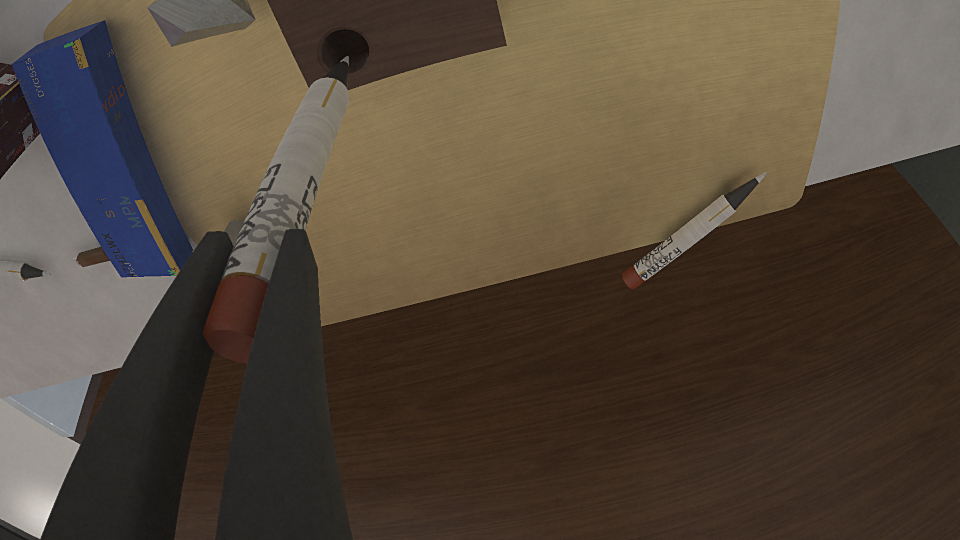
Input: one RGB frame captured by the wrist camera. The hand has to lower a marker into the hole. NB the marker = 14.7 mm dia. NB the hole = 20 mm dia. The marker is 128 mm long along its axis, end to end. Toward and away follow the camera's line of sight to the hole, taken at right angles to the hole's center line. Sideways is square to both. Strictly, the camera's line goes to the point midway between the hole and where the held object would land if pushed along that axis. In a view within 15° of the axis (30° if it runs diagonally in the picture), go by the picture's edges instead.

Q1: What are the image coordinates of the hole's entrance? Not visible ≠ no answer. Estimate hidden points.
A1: (344, 53)
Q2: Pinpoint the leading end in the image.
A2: (347, 57)
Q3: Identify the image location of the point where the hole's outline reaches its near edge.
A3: (353, 32)
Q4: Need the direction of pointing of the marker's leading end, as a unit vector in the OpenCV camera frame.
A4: [-0.04, -0.77, 0.64]
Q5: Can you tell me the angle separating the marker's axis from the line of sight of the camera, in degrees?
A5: 26°
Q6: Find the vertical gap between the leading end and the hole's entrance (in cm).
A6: 0.34 cm
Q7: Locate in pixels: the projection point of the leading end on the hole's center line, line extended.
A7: (343, 56)
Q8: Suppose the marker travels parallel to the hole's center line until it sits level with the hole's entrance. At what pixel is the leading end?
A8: (348, 54)
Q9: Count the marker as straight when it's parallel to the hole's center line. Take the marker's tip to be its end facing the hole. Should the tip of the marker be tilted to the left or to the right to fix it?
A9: The tip should be tilted to the left.
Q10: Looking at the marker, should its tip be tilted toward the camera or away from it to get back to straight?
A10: away
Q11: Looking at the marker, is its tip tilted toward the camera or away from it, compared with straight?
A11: toward
